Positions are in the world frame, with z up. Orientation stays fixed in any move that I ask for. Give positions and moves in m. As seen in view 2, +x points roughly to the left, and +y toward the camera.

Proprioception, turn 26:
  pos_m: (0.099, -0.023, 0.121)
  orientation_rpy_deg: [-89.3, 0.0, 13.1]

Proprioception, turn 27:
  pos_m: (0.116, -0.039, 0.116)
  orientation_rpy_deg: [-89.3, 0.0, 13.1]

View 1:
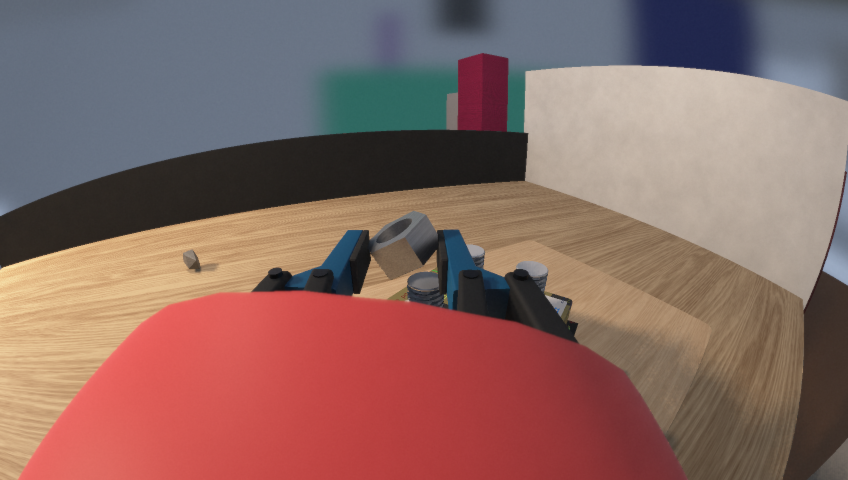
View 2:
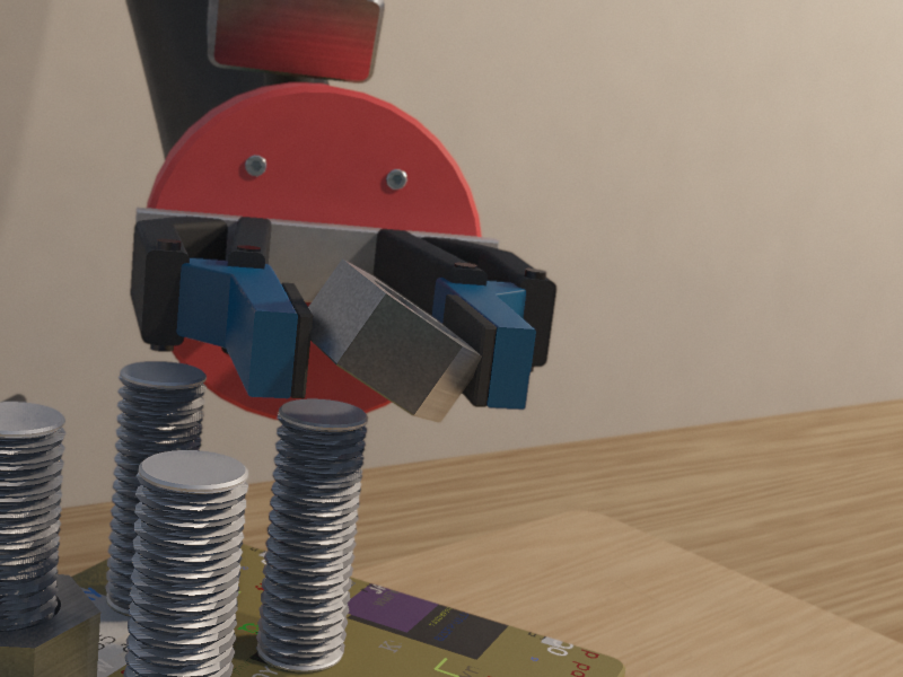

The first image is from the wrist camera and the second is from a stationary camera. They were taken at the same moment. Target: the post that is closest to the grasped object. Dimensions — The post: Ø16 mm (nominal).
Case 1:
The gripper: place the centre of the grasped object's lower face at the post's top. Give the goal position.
(0.123, -0.043, 0.108)
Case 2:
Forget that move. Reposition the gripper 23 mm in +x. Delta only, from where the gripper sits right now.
(0.023, 0.000, 0.000)
